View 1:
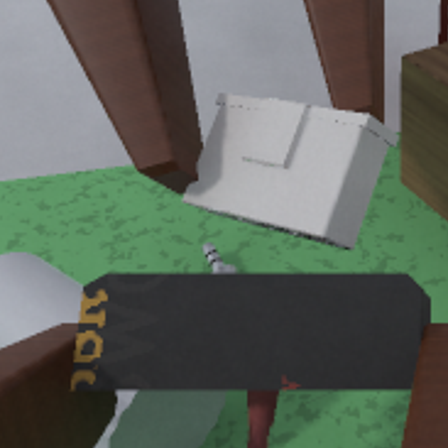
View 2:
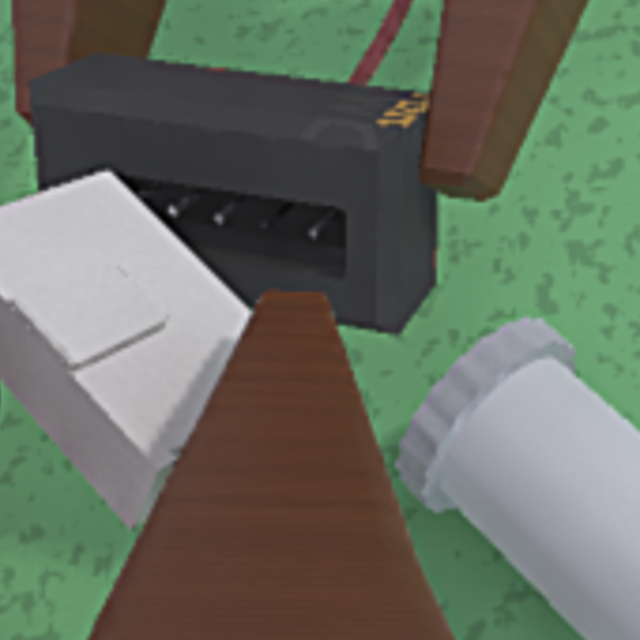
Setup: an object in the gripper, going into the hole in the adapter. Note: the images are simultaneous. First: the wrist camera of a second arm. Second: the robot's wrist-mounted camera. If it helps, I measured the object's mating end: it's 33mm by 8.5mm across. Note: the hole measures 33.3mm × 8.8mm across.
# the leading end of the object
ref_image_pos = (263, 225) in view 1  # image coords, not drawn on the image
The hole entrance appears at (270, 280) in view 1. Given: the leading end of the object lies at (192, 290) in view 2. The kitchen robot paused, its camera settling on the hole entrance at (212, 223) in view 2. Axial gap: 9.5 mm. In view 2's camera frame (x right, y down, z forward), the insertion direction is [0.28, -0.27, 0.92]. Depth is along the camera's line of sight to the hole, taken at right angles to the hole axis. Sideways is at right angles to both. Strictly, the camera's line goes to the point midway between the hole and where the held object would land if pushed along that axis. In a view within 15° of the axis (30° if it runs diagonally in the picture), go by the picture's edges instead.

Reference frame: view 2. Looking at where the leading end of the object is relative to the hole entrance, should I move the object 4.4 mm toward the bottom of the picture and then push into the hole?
Not yet. That move goes the wrong way. Swing the object's tail end 12 deg toward the bottom of the picture and 12 deg to the near side, pivoting on its leading end. Turn it 27 deg counterclockwise, as seen from its tail end. Move the object 4.4 mm toward the top of the picture. Then slide it straight in.
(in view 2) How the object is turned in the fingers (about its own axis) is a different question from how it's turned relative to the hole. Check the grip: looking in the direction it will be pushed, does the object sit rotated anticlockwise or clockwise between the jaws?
It sits rotated clockwise between the jaws.
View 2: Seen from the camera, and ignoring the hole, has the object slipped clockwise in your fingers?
Yes
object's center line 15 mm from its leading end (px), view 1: (294, 142)
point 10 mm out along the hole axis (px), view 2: (166, 258)
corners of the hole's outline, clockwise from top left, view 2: (84, 169), (346, 208), (346, 280), (88, 237)
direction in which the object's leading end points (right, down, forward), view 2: [0.55, -0.21, 0.81]
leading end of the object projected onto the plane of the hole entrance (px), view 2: (234, 254)
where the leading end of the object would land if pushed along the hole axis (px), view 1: (259, 283)
